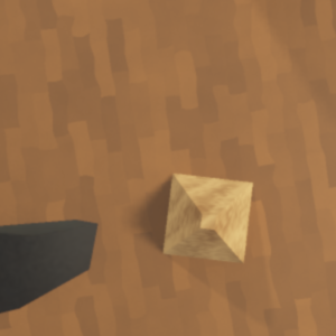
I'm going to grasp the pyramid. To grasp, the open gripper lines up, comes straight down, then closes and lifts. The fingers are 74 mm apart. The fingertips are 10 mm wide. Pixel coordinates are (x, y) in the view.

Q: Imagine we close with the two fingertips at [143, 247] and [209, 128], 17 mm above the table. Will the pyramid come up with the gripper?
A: No.
